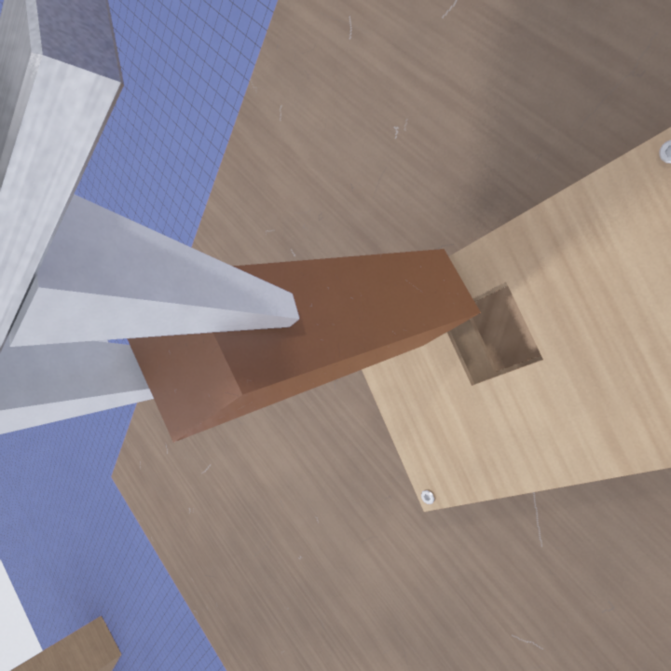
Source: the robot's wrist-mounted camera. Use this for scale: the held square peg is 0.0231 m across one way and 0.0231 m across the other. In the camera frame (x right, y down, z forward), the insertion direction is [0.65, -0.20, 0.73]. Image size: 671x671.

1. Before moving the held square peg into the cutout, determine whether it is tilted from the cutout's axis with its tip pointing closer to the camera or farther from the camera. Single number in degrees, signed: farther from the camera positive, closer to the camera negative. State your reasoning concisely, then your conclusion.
Tip at (433, 298)
50 mm back along its center line: (343, 320)
If it were straight, that would be at (333, 326)
The difference has a component of 11.0 px closer to the camera
At about 2.99 px/mm, that's 11.0 / 2.99 = 3.7 mm
Its tail end leans asin(3.7 / 50) = 4° that way, so its tip points farther from the camera
Answer: +4
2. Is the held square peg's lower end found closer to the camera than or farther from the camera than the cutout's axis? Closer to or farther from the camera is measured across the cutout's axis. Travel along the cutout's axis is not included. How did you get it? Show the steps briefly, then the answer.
Tip at (433, 298), cutout at (488, 336)
Gap along the axis ≈ 8.8 mm
Pushed straight in, it lands at (446, 295)
Its miss has a component of 24.7 px farther from the camera
Scale that way ≈ 2.77 px/mm
Offset = 24.7 / 2.77 = 8.9 mm
Answer: Farther
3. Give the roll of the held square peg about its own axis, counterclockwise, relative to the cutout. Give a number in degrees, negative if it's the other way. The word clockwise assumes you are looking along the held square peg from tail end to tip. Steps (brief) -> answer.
Across its tip, its midline runs from (416, 268) to (450, 329)
Matched to the cutout, that would run from (418, 266) to (448, 331)
So it's rolled about 5° counterclockwise
Answer: +5
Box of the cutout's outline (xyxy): [438, 281, 543, 385]
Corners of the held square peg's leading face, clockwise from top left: (390, 286), (444, 248), (480, 312), (423, 345)
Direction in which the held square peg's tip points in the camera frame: [0.61, -0.17, 0.78]
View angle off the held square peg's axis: 27 deg
